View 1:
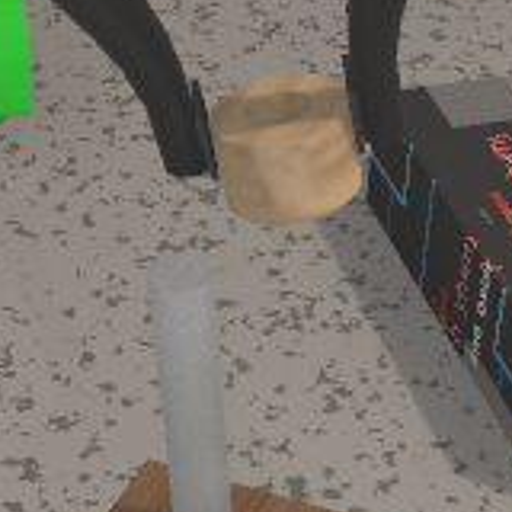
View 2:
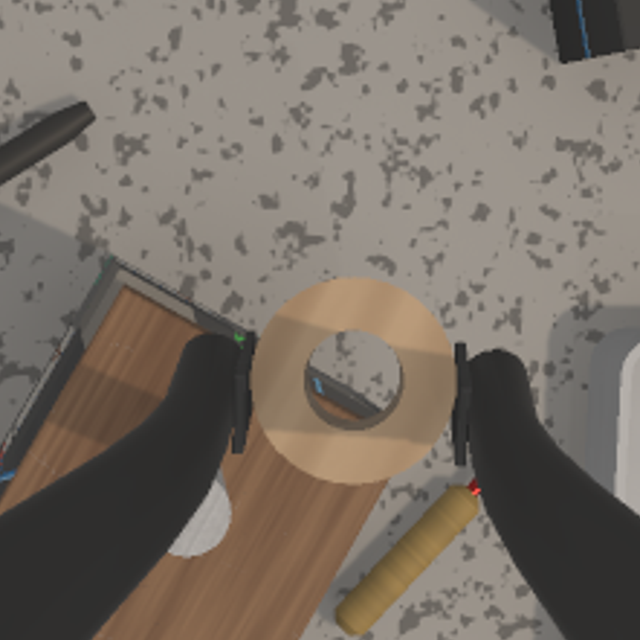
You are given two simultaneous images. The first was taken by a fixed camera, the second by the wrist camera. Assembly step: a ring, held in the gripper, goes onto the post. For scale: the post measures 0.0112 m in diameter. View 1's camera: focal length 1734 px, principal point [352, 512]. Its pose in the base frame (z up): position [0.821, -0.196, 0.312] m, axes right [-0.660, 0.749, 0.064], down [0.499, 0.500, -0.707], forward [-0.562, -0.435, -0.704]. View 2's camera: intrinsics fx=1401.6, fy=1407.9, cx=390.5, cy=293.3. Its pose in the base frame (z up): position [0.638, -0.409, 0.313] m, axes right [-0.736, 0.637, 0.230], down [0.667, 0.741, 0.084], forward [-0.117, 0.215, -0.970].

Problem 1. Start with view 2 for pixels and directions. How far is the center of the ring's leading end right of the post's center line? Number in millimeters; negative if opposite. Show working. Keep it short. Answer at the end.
Leading end at [354, 373], post at [187, 513]
Gap along the axis ≈ 3.2 mm
Pushed straight on, it lands at [350, 371]
Its miss has a component of 163.5 px right
Scale that way ≈ 7.61 px/mm
Offset = 163.5 / 7.61 = 21.5 mm
So: 21.5
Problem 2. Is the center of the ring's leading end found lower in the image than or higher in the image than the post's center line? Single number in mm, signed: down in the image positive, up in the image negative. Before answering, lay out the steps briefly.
Leading end at [354, 373], post at [187, 513]
Gap along the axis ≈ 3.2 mm
Pushed straight on, it lands at [350, 371]
Its miss has a component of 138.5 px up in the image
Scale that way ≈ 7.6 px/mm
Offset = 138.5 / 7.6 = 18.2 mm
So: -18.2
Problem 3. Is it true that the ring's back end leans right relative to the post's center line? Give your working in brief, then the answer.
Leading end at [354, 373]
10 mm back along its center line: [353, 377]
If it were straight, that would be at [365, 382]
The difference has a component of 11.2 px left
At about 8.05 px/mm, that's 11.2 / 8.05 = 1.4 mm
Its back end leans asin(1.4 / 10) = 8° that way, so its leading end points right
So: no
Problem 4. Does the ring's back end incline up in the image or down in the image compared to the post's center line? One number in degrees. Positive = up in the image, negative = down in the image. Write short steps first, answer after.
Leading end at [354, 373]
10 mm back along its center line: [353, 377]
If it were straight, that would be at [365, 382]
The difference has a component of 4.1 px up in the image
At about 8.13 px/mm, that's 4.1 / 8.13 = 0.5 mm
Its back end leans asin(0.5 / 10) = 3° that way, so its leading end points down in the image
So: 3
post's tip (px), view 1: [179, 272]
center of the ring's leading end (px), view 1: [294, 188]
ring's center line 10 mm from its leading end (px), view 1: [284, 138]
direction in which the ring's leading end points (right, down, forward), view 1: [0.15, 0.74, 0.65]
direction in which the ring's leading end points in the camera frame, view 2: [-0.02, 0.01, 1.00]
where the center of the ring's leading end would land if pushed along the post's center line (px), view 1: [294, 203]
